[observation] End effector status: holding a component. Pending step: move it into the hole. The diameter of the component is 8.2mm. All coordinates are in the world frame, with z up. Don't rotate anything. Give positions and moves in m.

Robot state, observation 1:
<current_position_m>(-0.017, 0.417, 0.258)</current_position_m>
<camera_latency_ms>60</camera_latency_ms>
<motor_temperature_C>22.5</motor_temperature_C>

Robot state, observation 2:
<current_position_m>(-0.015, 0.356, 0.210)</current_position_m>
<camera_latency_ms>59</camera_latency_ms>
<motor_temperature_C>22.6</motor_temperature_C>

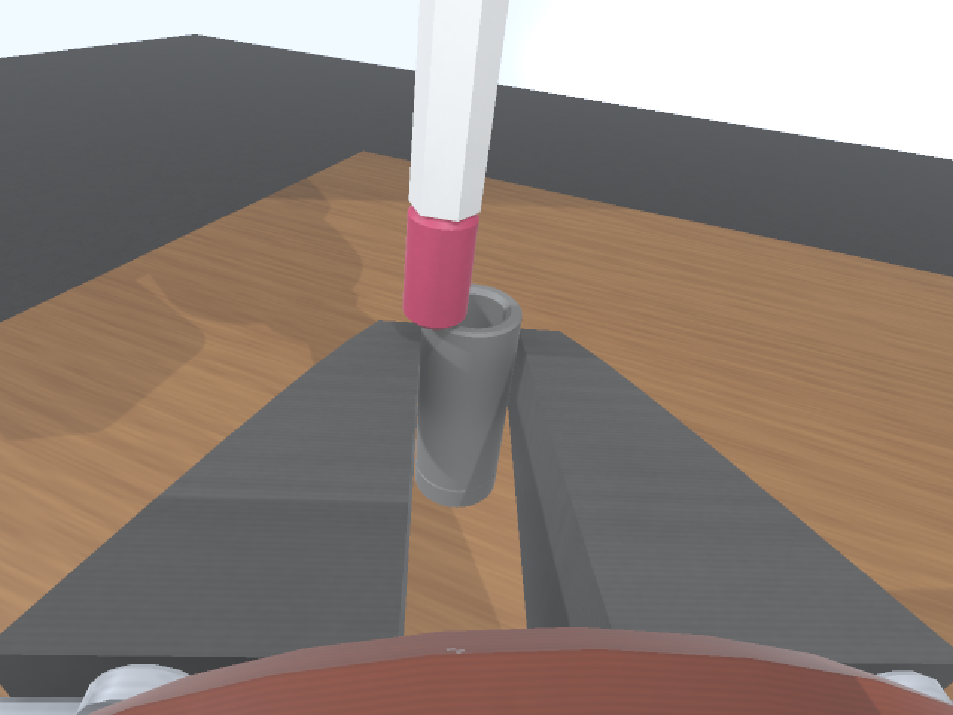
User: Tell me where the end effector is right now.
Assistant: (-0.015, 0.356, 0.210)
